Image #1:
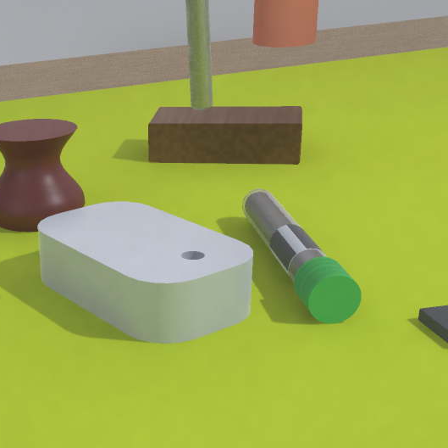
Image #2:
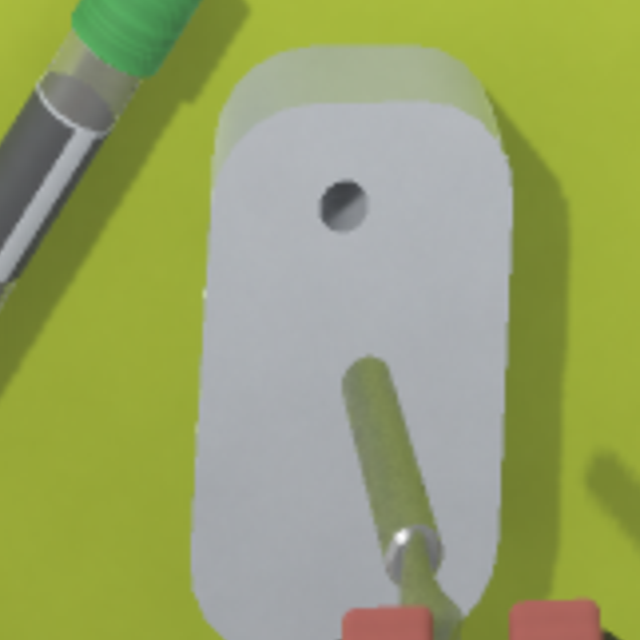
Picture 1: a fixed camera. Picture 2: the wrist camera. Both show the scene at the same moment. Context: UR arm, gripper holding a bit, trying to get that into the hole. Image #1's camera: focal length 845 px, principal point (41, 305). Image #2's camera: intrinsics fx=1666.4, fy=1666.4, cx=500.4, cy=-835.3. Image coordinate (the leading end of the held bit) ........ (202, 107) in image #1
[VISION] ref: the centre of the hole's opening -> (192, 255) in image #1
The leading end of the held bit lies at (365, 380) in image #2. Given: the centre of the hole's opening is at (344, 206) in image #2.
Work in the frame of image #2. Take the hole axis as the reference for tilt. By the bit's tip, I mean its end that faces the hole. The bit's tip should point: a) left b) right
b
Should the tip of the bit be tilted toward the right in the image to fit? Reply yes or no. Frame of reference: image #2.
yes
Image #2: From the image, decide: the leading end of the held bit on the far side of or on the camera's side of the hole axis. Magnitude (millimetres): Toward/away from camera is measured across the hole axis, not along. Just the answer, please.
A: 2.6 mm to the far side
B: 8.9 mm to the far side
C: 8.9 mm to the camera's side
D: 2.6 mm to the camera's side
D
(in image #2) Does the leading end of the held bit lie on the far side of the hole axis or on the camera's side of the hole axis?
Camera's side
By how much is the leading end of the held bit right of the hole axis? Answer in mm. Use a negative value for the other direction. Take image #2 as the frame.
0.5
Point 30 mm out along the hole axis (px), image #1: (194, 141)
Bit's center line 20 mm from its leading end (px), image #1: (198, 21)
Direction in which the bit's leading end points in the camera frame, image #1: [0.14, 0.87, 0.48]
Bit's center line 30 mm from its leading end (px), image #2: (424, 592)
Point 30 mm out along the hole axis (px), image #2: (358, 354)
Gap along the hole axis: 38.9 mm
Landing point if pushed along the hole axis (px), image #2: (345, 184)
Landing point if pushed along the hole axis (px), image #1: (199, 258)
